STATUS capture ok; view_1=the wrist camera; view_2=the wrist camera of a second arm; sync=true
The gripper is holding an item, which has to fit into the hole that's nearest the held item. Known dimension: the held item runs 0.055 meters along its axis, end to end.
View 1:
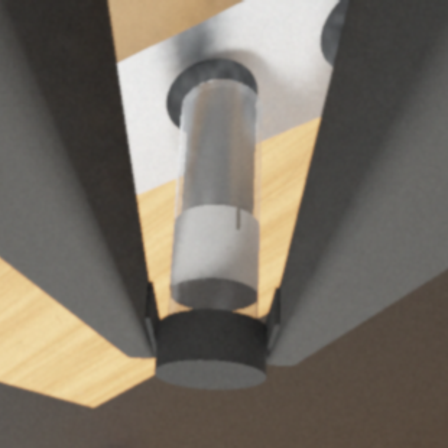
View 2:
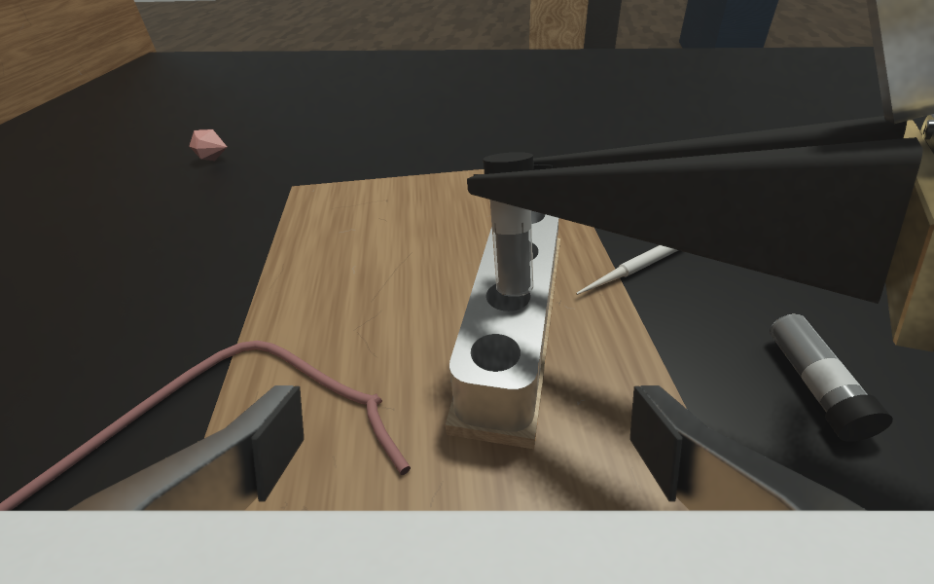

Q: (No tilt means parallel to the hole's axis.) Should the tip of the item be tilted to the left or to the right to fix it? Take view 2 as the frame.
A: The tip should be tilted to the left.

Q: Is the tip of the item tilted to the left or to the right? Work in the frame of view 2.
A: The tip is tilted to the right.

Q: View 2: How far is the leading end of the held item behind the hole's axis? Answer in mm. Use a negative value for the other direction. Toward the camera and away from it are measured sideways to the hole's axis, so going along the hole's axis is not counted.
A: -2.7

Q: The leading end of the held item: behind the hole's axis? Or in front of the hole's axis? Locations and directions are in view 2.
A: in front

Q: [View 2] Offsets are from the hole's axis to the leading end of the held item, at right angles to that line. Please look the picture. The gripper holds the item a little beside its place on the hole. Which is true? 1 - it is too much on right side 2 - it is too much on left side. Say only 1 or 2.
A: 1

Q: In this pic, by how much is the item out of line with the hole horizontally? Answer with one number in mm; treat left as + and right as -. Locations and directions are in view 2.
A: -2.8 mm

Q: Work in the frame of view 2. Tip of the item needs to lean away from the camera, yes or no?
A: Yes

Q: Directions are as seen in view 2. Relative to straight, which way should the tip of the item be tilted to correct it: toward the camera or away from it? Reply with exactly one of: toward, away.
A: away
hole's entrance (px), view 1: [212, 100]
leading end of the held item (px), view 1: [222, 104]
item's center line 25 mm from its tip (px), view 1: [217, 217]
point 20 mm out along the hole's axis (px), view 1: [230, 170]
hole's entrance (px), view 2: [508, 295]
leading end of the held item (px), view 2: [514, 289]
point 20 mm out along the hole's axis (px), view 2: [508, 259]
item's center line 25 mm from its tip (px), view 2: [512, 232]
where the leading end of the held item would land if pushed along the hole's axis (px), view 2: [514, 300]
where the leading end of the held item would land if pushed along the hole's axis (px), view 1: [216, 83]
